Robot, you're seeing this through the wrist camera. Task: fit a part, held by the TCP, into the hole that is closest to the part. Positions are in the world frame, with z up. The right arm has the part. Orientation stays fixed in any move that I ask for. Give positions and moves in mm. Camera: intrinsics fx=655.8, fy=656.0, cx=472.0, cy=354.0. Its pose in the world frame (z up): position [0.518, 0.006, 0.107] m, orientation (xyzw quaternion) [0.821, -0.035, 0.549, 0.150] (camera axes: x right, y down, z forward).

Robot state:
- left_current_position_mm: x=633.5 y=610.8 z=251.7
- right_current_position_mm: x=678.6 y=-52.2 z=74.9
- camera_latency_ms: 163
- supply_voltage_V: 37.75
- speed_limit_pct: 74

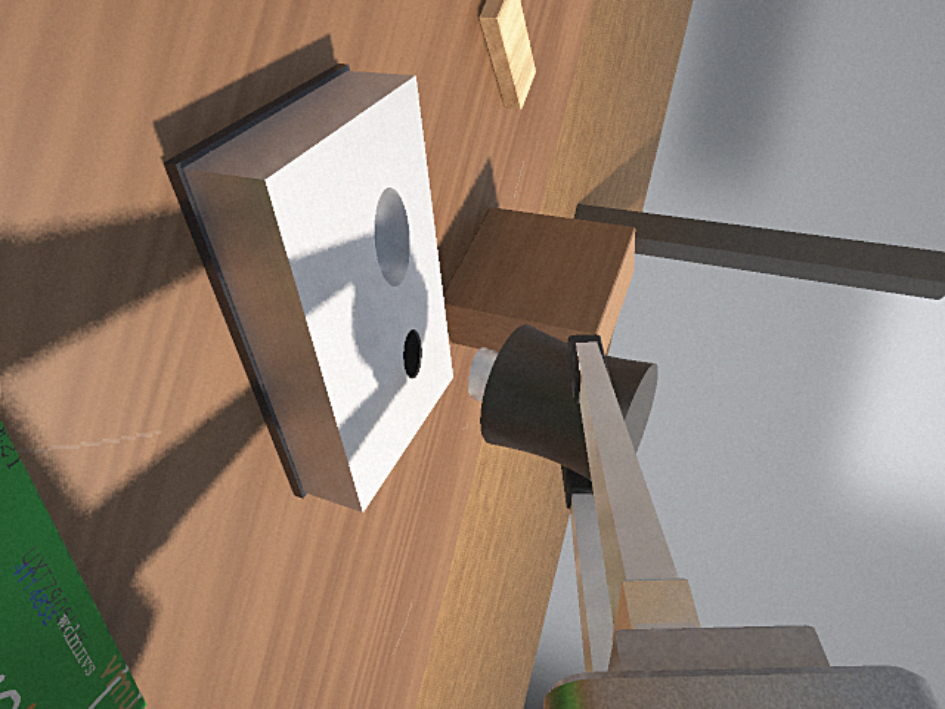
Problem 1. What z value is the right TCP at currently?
74.9 mm
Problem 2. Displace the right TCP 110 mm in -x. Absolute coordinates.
x=568.6 y=-52.2 z=74.9
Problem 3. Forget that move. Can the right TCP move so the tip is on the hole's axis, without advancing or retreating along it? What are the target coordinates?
x=681.5 y=-52.3 z=74.9
